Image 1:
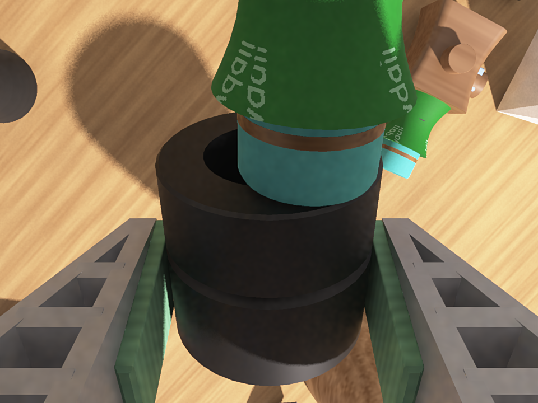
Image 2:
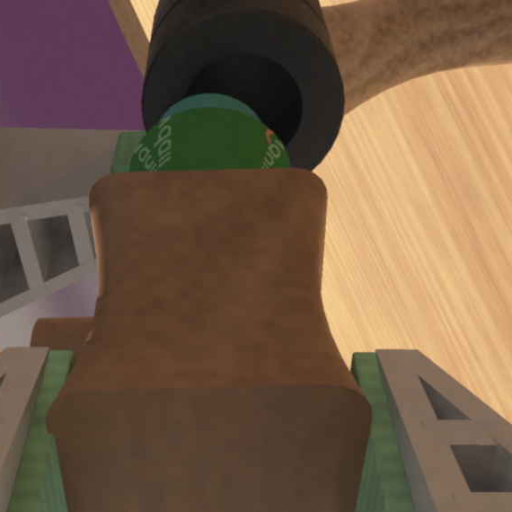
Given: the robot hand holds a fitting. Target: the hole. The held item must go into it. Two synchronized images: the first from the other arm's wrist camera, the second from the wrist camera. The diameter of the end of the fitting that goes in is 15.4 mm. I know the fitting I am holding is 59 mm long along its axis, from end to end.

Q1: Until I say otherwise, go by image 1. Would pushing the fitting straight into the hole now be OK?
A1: No. Move the fitting 4 mm to the left and 5 mm away from the viewer. Then guide it straight in.
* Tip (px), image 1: [306, 170]
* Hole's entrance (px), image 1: [269, 152]
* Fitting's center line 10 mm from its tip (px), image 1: [313, 84]
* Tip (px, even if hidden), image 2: [210, 144]
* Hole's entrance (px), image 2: [243, 111]
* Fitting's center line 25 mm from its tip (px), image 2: [210, 253]
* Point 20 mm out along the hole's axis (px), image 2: [248, 188]
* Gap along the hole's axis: 0 mm
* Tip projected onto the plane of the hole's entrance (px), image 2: [210, 142]
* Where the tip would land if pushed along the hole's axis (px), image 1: [306, 172]
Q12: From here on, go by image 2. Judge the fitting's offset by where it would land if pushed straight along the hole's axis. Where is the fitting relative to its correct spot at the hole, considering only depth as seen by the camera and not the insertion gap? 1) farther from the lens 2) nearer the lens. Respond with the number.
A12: 1
